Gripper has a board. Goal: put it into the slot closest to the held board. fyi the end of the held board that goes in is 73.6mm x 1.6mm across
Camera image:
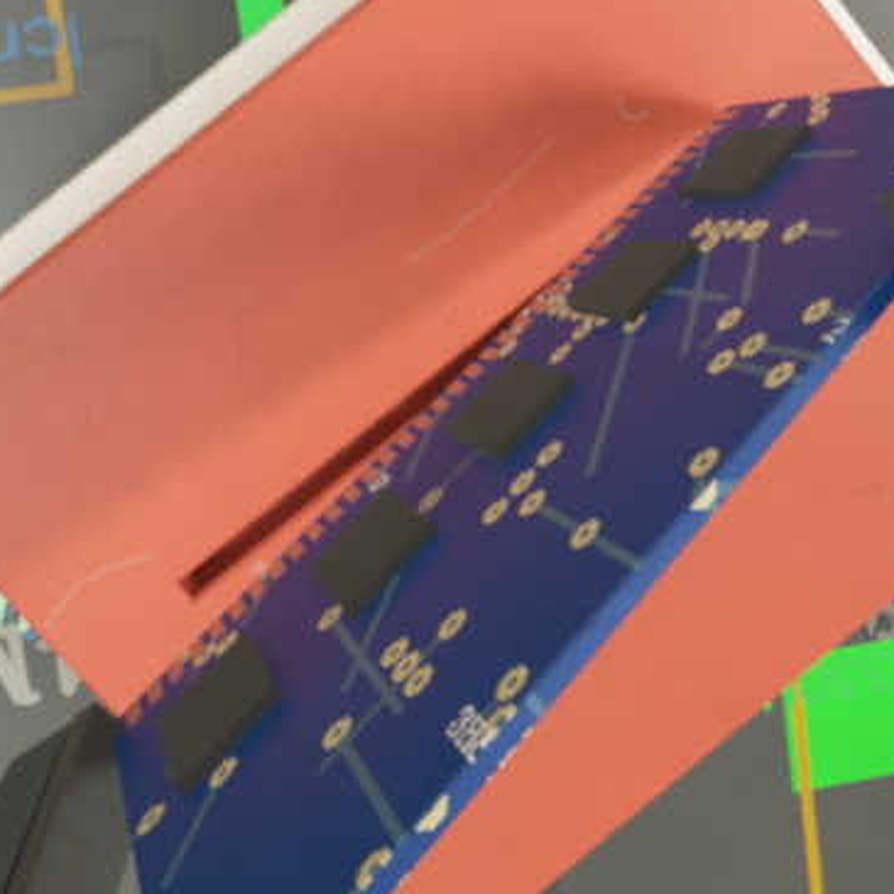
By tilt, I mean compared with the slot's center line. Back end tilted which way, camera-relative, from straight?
Toward the camera.

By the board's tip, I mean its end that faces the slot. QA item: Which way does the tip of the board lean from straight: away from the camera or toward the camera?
The tip leans 11° away from the camera.

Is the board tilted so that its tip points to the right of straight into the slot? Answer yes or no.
no

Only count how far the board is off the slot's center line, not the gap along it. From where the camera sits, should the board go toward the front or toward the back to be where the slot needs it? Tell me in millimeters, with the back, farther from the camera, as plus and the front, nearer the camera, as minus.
+2.9 mm

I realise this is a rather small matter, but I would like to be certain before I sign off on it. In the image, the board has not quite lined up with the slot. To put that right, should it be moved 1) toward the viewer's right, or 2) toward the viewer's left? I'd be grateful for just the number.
1
